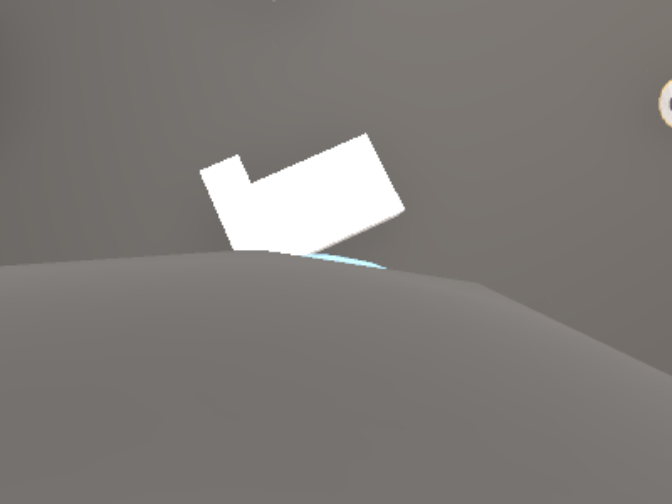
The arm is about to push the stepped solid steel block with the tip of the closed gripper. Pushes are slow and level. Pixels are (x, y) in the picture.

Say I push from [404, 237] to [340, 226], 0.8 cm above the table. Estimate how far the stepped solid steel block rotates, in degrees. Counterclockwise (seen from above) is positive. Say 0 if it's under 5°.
18
